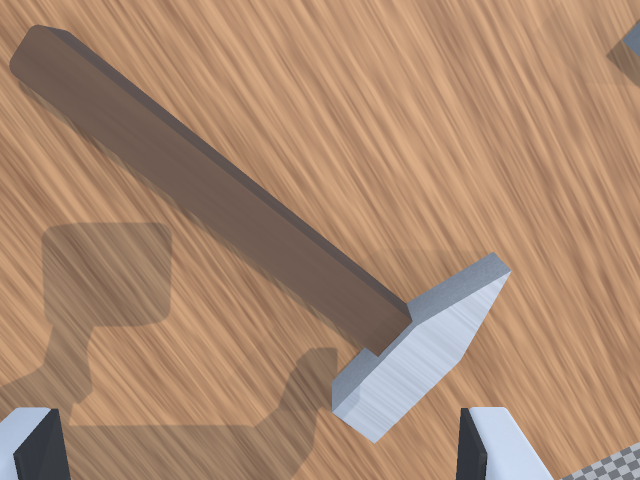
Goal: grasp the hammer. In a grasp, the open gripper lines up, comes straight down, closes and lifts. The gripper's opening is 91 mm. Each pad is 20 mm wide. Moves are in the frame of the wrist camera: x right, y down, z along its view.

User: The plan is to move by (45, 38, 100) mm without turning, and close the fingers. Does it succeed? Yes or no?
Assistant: No

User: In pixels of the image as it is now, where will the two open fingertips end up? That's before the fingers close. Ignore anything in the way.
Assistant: (286, 441) and (502, 441)

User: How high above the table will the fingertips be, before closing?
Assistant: 12 mm
